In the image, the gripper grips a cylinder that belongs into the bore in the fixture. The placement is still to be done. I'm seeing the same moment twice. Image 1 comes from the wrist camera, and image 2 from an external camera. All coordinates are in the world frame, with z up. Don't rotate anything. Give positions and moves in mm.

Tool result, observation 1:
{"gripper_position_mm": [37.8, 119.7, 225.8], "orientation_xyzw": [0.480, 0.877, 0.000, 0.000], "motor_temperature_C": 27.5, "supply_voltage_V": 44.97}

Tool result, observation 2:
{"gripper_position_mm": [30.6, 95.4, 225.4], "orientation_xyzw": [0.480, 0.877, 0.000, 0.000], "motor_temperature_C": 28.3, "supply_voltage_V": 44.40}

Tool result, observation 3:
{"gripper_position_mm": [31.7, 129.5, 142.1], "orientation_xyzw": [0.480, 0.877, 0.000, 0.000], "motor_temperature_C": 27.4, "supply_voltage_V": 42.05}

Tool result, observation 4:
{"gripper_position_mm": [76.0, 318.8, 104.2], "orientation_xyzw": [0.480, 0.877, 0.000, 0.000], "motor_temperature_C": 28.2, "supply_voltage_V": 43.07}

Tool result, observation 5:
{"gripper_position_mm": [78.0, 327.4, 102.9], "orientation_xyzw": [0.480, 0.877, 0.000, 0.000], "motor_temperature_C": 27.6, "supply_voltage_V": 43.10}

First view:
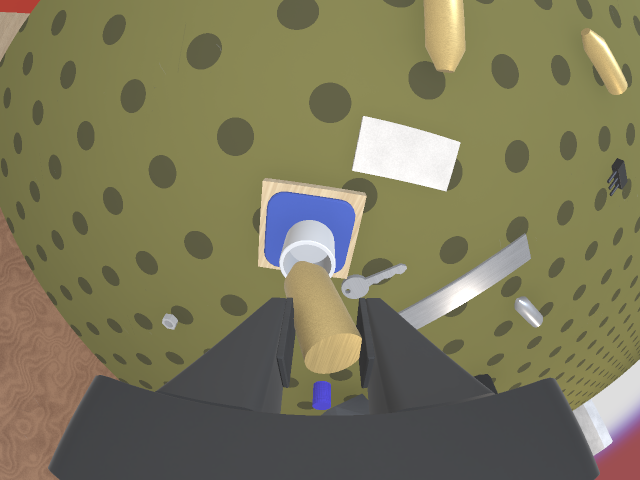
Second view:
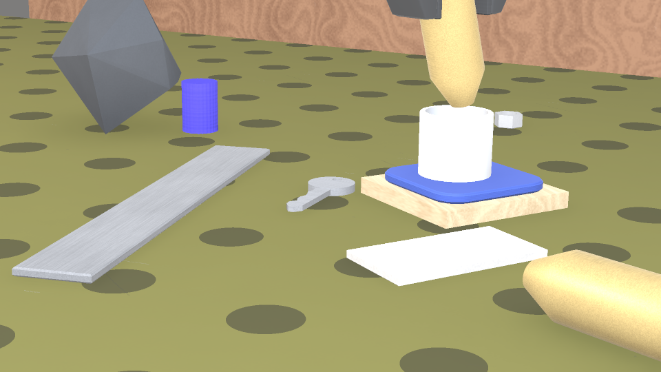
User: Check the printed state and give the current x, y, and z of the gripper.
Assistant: [78.0, 327.4, 102.9]
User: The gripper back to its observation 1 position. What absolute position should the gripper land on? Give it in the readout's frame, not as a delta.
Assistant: [37.8, 119.7, 225.8]
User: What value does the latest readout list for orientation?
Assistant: [0.480, 0.877, 0.000, 0.000]
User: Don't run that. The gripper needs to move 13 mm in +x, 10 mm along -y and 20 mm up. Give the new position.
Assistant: [91.0, 317.4, 122.9]
